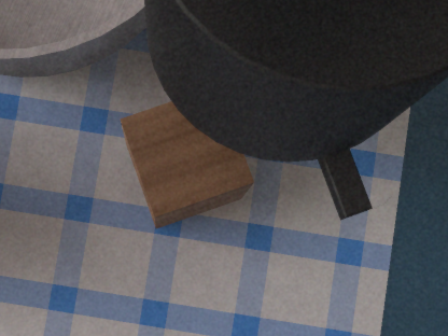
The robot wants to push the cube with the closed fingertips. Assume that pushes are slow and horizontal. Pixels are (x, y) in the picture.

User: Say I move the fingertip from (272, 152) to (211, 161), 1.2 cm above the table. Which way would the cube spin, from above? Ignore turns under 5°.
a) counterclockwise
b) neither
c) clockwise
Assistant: b
